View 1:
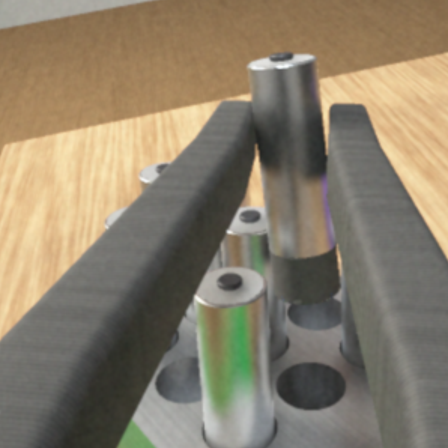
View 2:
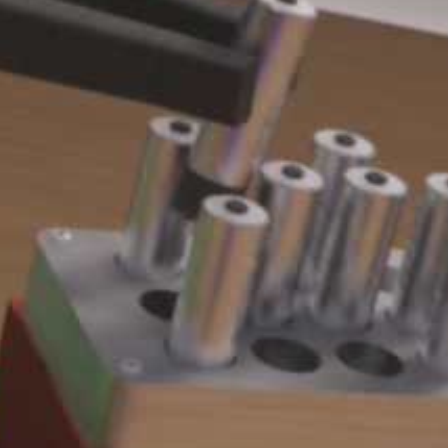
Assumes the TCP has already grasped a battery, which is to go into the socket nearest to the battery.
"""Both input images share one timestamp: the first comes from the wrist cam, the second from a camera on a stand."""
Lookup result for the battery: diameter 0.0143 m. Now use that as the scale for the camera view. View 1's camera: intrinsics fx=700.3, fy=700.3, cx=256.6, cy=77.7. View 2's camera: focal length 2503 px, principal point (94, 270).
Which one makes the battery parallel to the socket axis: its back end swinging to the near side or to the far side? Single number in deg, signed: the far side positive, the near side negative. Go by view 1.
-6
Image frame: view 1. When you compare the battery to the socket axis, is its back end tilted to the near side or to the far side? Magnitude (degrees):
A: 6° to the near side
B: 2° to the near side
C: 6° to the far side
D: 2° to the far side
C
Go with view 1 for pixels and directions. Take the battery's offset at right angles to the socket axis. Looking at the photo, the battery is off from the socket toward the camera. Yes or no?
No
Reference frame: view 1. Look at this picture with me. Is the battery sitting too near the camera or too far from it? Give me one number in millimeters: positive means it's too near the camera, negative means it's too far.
-1.3 mm
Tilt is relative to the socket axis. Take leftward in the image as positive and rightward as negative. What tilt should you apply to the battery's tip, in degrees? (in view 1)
4°
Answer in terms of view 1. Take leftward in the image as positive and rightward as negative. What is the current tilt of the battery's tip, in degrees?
-4°
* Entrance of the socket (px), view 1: (310, 385)
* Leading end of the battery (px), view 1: (307, 289)
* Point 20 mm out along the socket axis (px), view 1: (308, 305)
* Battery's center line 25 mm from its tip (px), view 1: (295, 178)
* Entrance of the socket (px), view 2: (173, 306)
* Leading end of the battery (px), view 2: (202, 213)
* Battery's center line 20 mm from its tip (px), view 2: (234, 130)
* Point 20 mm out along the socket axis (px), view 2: (193, 224)
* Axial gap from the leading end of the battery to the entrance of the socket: 23.0 mm
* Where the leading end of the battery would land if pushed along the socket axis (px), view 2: (179, 308)
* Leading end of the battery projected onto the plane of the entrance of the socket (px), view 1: (311, 381)
